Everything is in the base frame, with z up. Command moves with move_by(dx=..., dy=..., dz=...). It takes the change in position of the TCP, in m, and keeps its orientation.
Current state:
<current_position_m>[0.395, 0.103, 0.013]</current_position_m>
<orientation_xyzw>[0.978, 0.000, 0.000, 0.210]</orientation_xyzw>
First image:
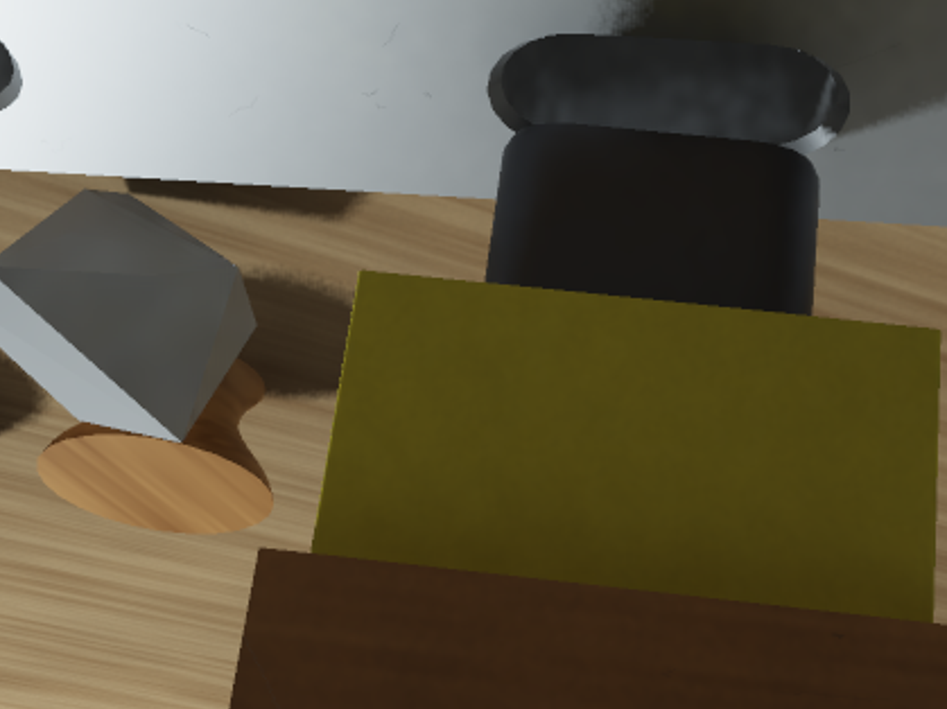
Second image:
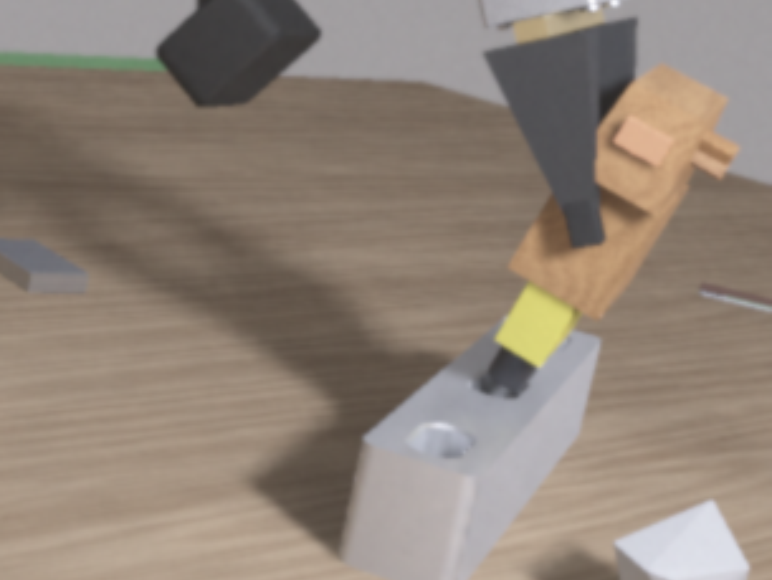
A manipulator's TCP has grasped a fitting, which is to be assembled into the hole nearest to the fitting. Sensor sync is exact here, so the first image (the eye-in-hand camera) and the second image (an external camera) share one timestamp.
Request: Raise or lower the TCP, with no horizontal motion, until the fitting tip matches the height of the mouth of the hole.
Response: move_by(dx=0.000, dy=0.000, dz=-0.004)
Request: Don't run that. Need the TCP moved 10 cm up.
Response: move_by(dx=0.000, dy=0.000, dz=0.100)
